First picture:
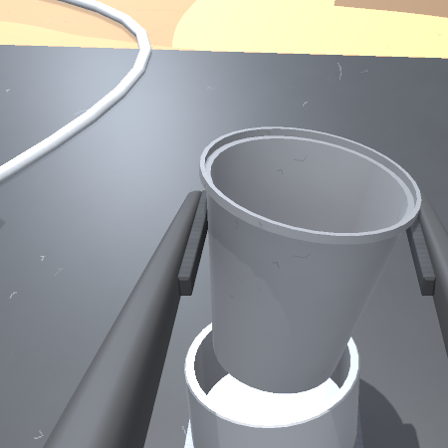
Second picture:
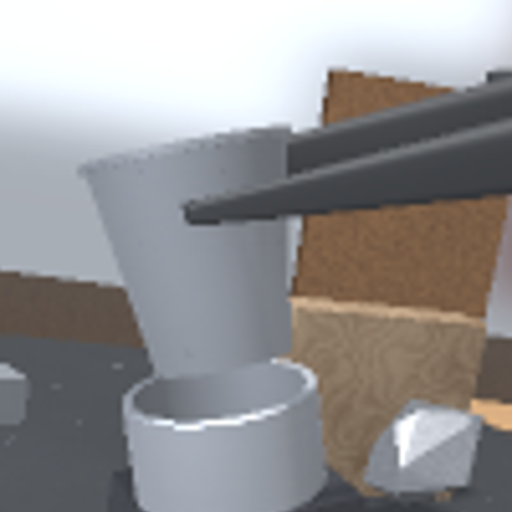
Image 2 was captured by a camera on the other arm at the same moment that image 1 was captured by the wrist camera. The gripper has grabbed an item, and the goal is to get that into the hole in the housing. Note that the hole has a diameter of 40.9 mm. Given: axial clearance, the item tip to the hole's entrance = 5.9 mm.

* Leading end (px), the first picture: (275, 346)
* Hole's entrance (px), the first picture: (272, 357)
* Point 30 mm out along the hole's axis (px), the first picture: (269, 263)
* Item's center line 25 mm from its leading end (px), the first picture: (292, 266)
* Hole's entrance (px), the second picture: (219, 388)
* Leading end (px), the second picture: (224, 361)
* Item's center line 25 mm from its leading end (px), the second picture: (204, 256)
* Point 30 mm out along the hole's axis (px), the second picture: (203, 263)
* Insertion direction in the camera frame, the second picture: [0.12, 0.95, 0.29]
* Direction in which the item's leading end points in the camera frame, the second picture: [0.19, 0.97, 0.12]
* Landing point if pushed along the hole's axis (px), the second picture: (227, 385)
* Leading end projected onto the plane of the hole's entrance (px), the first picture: (276, 363)
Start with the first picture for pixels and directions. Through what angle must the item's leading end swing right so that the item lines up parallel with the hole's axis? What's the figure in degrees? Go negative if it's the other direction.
10
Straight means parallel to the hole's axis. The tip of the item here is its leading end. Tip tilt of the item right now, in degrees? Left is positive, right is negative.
+10°
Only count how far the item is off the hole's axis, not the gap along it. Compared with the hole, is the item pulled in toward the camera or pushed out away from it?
Pulled in
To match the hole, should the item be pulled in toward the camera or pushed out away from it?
Pushed out
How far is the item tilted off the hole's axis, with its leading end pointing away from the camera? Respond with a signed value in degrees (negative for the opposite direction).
0
